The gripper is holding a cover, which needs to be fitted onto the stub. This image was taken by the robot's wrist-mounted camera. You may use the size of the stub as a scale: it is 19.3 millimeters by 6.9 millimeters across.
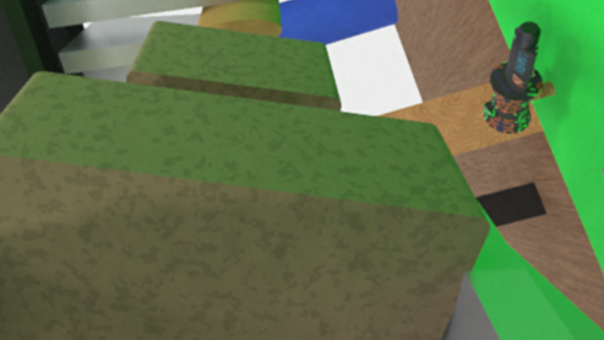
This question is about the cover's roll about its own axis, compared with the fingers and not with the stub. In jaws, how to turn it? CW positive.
-8°
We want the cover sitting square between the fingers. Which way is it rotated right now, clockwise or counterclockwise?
Right now it's rotated clockwise, by 8°.
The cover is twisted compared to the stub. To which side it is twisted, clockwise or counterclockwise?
Clockwise
